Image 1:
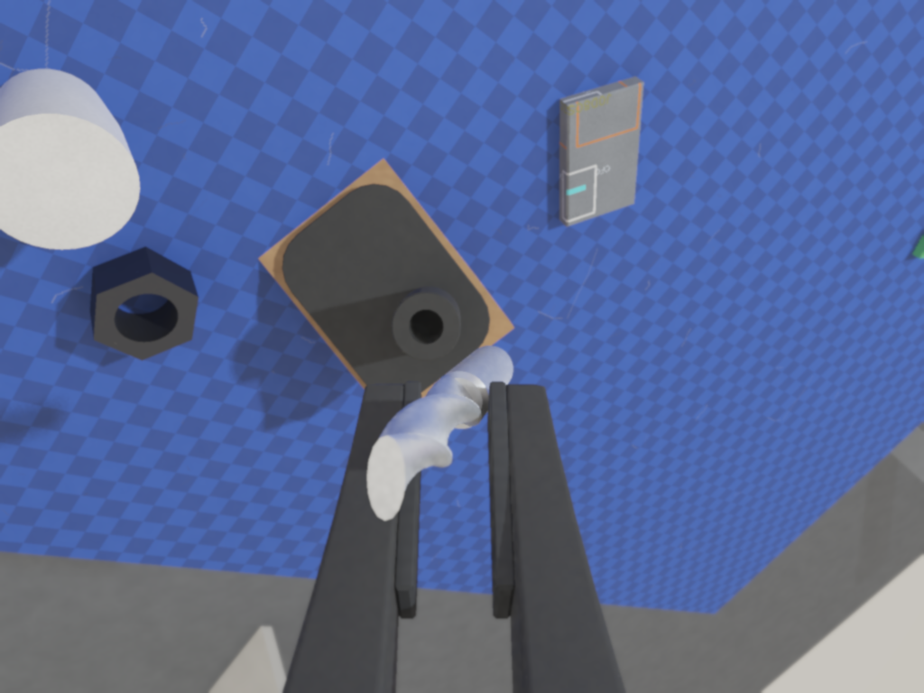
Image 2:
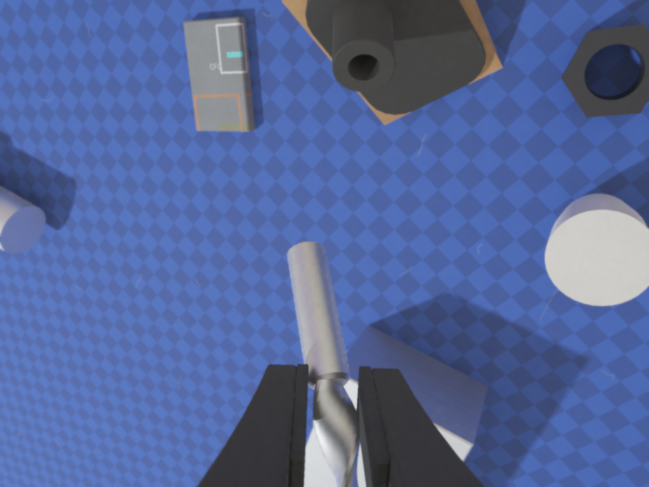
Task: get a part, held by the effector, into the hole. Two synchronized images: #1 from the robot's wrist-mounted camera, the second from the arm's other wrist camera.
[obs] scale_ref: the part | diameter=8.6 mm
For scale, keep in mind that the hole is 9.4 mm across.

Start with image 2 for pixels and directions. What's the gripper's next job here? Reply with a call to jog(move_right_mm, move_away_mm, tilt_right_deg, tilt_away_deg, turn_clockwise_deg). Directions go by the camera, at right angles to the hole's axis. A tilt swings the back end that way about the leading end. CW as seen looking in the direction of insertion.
jog(14.3, 1.0, -11, -1, 0)
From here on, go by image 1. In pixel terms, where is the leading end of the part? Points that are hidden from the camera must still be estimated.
x=490, y=367
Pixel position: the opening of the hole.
x=426, y=326
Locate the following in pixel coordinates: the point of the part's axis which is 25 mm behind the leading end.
x=466, y=392
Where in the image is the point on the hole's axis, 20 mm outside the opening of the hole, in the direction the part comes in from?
x=423, y=336
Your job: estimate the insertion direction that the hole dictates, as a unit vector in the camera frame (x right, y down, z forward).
[-0.01, -0.14, 0.99]
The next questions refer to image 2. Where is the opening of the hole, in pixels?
x=363, y=67
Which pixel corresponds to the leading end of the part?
x=305, y=249
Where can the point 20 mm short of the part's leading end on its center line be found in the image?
x=320, y=330
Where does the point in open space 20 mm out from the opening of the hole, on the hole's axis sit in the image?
x=365, y=115
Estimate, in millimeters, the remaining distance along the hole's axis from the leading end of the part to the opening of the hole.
65 mm
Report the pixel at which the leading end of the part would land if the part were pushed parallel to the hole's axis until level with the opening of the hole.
x=314, y=64
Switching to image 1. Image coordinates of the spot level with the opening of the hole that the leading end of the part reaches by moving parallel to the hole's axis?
x=479, y=327
